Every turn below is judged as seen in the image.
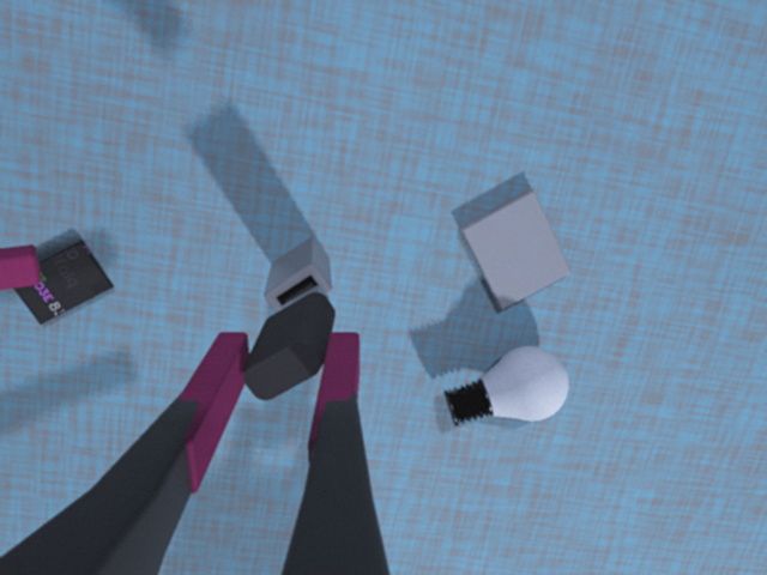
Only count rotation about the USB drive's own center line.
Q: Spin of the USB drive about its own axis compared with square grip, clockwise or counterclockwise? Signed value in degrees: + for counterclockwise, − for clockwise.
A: 31
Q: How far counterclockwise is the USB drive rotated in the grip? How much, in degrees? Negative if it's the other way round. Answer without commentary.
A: 31
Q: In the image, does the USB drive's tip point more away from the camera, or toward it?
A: Away
